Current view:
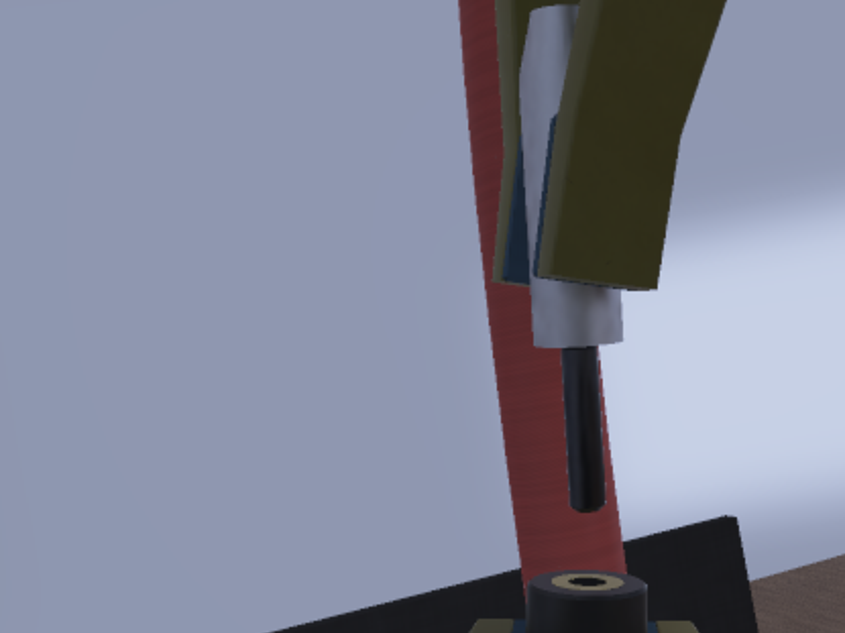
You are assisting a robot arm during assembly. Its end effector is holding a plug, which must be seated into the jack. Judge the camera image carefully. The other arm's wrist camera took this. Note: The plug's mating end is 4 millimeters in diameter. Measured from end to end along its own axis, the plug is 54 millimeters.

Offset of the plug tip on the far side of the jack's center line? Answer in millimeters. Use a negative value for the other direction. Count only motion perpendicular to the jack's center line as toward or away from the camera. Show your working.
Tip at [588, 509], jack at [587, 582]
Gap along the axis ≈ 8.4 mm
Pushed straight in, it lands at [586, 588]
Its miss has a component of 6.9 px towards the camera
Scale that way ≈ 2.11 px/mm
Offset = 6.9 / 2.11 = 3.3 mm
So: -3.3
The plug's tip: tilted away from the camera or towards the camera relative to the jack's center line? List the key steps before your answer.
If it were straight, the plug would be seen about 81° from end-on
It's seen about 77° from end-on
Its rear end leans 81 - 77 = 4° towards the camera, so its tip points away from the camera
So: away
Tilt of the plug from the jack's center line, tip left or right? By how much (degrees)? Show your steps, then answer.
Tip at [588, 509]
50 mm back along its center line: [561, 47]
If it were straight, that would be at [597, 54]
The difference has a component of 35.4 px left
At about 9.11 px/mm, that's 35.4 / 9.11 = 3.9 mm
Its rear end leans asin(3.9 / 50) = 4° that way, so its tip points right
So: right, 4°
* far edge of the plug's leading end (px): [588, 506]
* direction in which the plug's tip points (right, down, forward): [0.06, 1.00, -0.01]
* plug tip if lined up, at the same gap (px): [589, 504]
